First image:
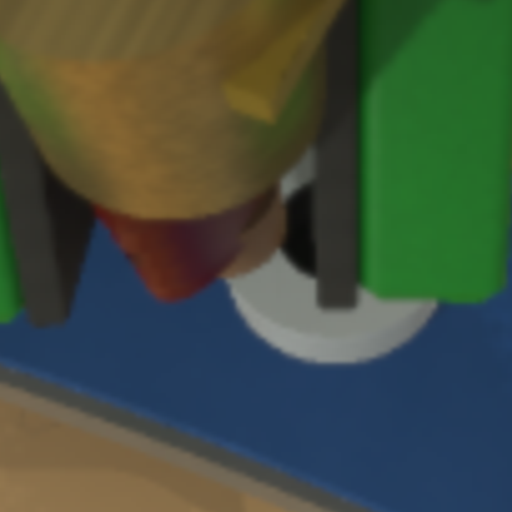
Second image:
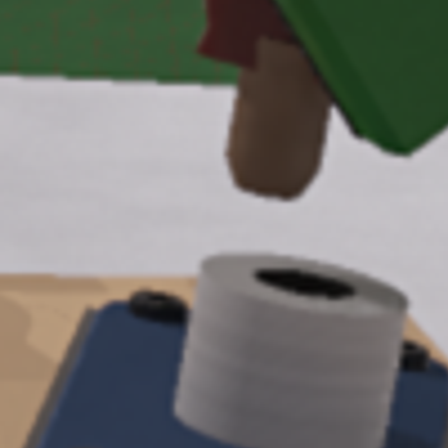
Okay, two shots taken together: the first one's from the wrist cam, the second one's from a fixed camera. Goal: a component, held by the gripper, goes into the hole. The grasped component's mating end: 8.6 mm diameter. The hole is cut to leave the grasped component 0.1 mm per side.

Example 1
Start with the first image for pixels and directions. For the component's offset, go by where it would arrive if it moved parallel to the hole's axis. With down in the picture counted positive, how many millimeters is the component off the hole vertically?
1.8 mm
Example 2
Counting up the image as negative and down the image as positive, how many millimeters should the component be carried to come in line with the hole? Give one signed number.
-1.8 mm
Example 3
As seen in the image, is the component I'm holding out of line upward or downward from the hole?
downward
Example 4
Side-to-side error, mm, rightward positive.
-7.7 mm
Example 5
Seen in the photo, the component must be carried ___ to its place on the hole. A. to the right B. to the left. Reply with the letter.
A
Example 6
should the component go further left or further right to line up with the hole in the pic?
further right
